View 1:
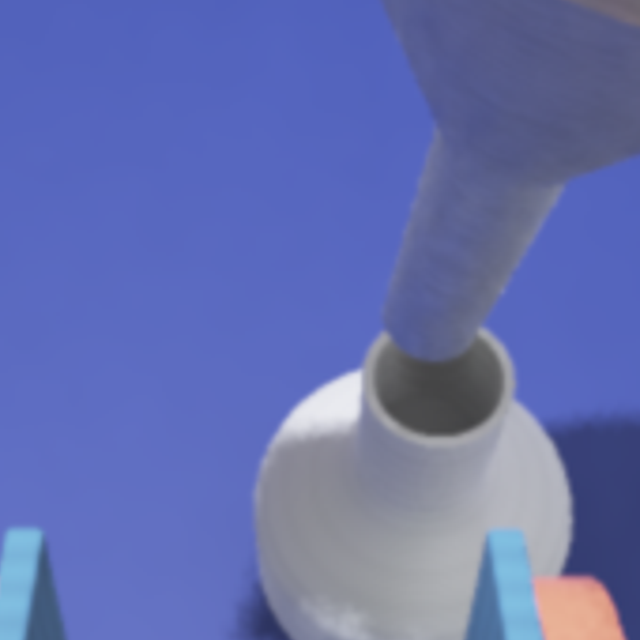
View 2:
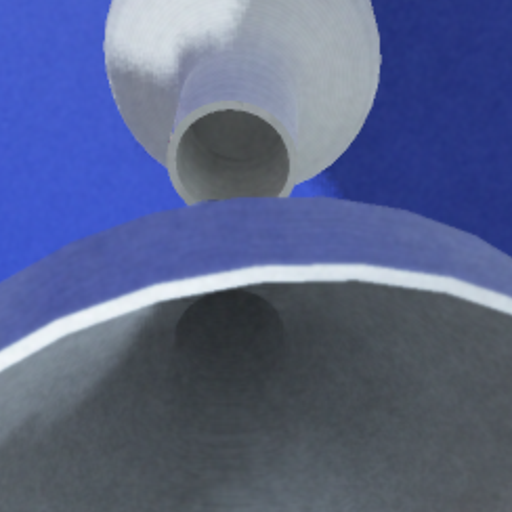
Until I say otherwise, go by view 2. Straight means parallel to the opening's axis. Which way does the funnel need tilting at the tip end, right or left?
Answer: Right

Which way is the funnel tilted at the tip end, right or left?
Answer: Left

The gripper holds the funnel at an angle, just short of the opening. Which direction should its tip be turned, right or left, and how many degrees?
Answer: Right, 6.8 degrees

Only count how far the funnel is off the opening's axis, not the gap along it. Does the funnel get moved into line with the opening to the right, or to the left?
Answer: right

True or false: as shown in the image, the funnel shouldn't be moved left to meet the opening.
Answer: True

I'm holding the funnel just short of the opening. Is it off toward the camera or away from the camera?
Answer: It's off away from the camera.

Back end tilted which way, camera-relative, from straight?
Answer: Toward the camera.

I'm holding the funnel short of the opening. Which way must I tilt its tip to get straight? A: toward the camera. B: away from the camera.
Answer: A

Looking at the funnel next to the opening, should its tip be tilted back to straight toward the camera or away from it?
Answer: Its tip should be tilted back toward the camera.
